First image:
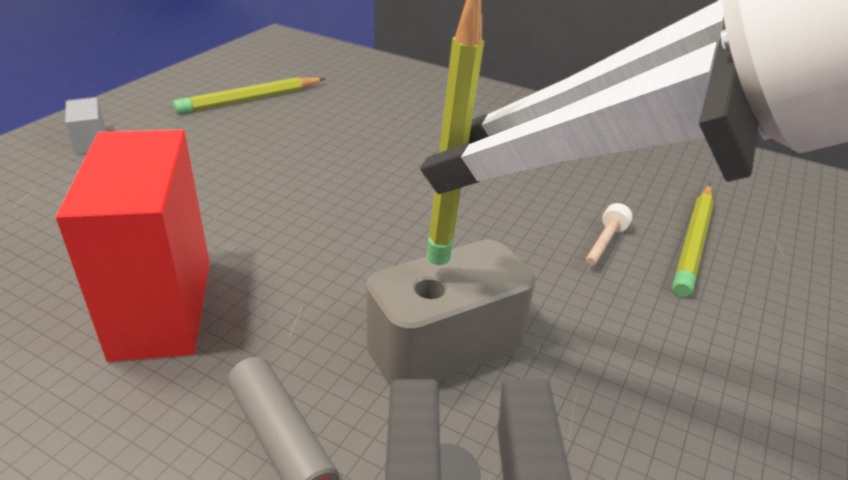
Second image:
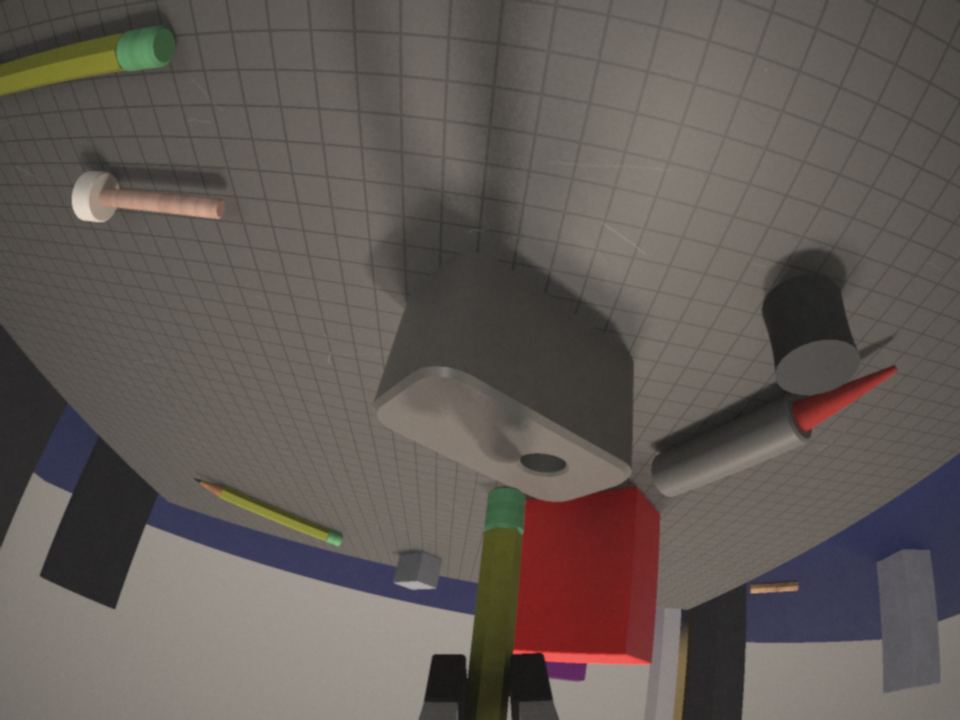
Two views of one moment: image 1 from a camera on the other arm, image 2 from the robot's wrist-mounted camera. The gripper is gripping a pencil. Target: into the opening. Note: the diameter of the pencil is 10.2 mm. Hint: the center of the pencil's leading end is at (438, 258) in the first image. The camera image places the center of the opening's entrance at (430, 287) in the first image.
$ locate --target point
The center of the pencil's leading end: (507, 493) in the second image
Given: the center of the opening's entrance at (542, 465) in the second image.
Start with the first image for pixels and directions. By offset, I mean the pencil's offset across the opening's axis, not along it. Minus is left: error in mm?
2.4 mm

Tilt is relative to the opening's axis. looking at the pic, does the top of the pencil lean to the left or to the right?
right

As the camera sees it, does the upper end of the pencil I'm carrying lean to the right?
Yes

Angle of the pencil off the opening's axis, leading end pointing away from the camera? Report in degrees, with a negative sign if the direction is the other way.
5

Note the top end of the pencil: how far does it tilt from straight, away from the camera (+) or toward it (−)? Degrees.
-5°

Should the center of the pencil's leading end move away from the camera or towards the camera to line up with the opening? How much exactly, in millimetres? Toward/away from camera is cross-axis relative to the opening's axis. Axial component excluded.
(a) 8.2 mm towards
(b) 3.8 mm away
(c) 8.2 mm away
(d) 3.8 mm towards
a

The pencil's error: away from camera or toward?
Away from the camera.
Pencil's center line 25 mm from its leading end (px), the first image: (444, 213)
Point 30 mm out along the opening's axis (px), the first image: (434, 229)
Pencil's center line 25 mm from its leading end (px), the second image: (498, 581)
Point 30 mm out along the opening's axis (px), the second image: (528, 570)
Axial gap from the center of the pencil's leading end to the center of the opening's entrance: 9.4 mm
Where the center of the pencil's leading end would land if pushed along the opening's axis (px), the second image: (511, 462)
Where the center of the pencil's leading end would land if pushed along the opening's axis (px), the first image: (436, 275)
